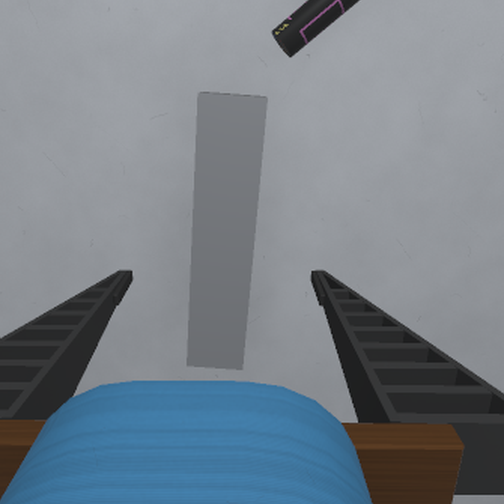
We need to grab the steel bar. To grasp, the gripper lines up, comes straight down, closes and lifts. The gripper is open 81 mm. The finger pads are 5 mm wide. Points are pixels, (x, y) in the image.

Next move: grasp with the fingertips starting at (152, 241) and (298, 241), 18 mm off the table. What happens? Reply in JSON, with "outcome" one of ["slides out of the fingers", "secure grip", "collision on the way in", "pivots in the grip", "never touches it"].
{"outcome": "secure grip"}
